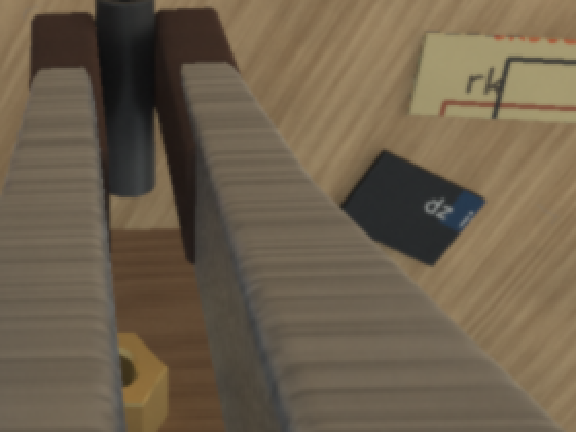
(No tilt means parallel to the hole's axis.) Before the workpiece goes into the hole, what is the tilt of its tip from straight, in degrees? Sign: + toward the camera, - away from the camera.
+1.6°

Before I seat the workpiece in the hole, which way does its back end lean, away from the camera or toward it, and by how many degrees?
Away from the camera, by 1.6 degrees.

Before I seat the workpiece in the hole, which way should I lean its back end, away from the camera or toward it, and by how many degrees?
Toward the camera, by 1.6 degrees.

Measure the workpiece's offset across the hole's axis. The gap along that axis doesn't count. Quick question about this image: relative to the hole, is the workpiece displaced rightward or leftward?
It's displaced rightward.

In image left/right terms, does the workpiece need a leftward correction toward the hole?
Yes

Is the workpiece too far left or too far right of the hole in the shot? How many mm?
Right, 3 mm

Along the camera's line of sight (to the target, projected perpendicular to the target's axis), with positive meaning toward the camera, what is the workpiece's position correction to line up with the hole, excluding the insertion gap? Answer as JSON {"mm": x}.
{"mm": -2}

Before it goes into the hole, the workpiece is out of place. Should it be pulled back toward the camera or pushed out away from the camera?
Pushed out

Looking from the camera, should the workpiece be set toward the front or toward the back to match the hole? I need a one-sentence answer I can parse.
It should be set toward the back.
